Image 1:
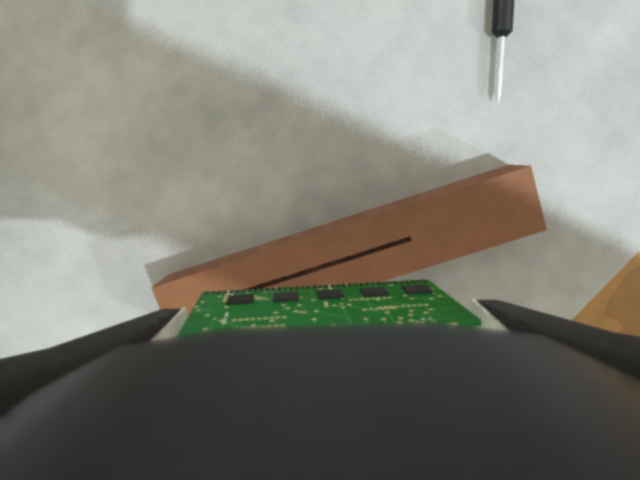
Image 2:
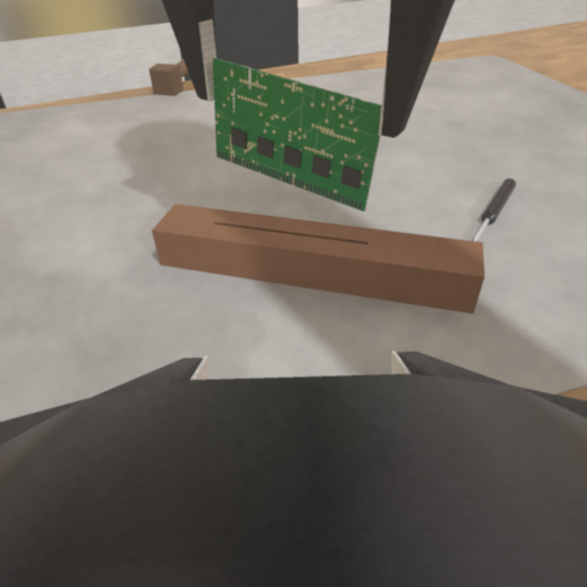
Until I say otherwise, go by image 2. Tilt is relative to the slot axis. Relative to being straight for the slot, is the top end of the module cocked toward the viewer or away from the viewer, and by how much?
Toward the viewer, 2°

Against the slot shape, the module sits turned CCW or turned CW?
CW

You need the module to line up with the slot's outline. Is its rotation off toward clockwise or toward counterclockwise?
It's off toward clockwise.

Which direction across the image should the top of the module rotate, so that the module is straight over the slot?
Left
